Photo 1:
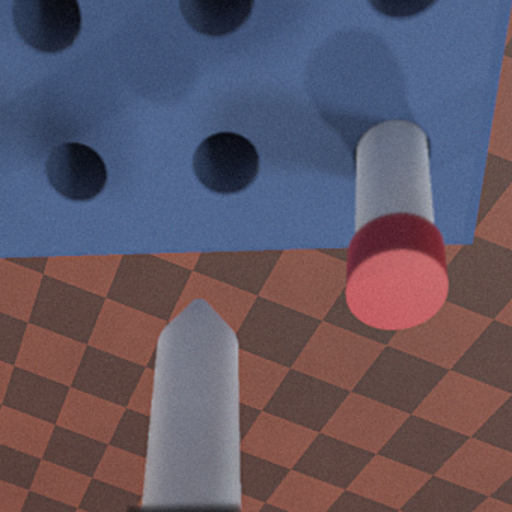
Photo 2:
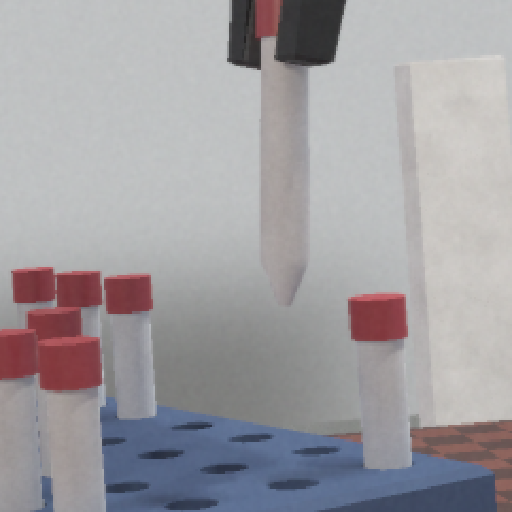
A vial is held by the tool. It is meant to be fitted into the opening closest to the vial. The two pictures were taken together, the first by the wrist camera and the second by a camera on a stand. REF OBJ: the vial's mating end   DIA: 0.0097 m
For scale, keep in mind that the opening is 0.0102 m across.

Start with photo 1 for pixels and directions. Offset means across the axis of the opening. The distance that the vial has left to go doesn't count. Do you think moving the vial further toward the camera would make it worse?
No
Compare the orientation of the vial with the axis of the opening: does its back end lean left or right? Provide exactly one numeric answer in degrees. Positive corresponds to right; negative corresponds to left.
6
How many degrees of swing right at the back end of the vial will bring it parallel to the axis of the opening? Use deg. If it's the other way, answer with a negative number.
-6
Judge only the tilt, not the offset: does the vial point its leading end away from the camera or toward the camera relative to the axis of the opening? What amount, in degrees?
Away, 3°
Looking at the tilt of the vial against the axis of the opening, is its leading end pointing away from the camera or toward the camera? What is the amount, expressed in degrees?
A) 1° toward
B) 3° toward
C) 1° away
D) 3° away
D
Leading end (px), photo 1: [199, 306]
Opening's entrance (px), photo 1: [225, 164]
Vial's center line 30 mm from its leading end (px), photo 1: [192, 471]
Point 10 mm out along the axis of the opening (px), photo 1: [217, 198]
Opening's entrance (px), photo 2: [292, 483]
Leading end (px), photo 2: [285, 305]
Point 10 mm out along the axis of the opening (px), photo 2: [289, 432]
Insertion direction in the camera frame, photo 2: [0.07, 1.00, -0.01]
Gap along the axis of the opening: 34.9 mm
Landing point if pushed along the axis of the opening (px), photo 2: [297, 484]
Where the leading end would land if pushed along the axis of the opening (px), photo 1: [228, 171]
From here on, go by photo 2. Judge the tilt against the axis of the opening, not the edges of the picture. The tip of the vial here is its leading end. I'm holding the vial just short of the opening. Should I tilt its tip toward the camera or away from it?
Away from the camera.
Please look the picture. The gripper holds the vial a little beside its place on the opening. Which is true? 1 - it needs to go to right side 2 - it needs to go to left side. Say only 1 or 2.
2
